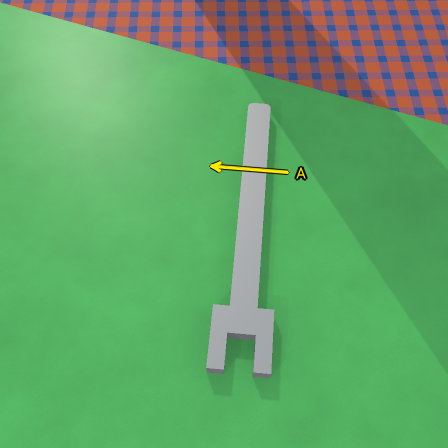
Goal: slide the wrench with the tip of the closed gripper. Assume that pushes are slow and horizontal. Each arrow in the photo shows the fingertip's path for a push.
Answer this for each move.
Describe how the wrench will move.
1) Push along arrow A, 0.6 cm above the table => It slides, and turns counterclockwise by about 25° (seen from above).
